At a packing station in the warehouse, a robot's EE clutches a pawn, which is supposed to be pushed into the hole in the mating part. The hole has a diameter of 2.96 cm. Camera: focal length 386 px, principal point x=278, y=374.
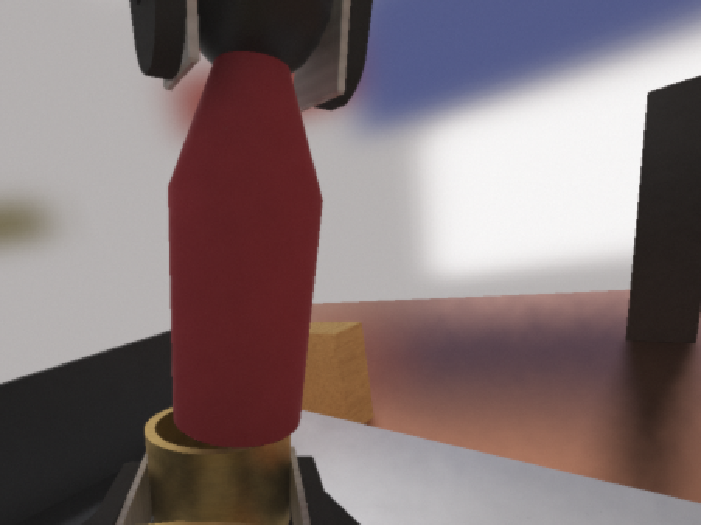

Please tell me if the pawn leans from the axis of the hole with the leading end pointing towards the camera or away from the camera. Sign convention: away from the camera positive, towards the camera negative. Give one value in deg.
5

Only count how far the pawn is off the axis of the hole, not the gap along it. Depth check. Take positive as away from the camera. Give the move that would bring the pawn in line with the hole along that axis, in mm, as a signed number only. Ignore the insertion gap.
+9.0

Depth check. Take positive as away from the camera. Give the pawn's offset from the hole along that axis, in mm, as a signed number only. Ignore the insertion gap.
-9.0

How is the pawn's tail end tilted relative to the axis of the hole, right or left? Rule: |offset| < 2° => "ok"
Right
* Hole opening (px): x=219, y=421
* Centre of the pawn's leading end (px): x=237, y=416
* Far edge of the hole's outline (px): x=219, y=401
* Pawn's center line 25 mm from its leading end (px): x=242, y=300
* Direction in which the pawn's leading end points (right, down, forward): [-0.07, 0.94, 0.34]
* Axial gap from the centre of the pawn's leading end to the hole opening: 4.5 mm
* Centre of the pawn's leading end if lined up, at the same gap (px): x=218, y=403
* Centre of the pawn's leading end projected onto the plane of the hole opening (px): x=238, y=435
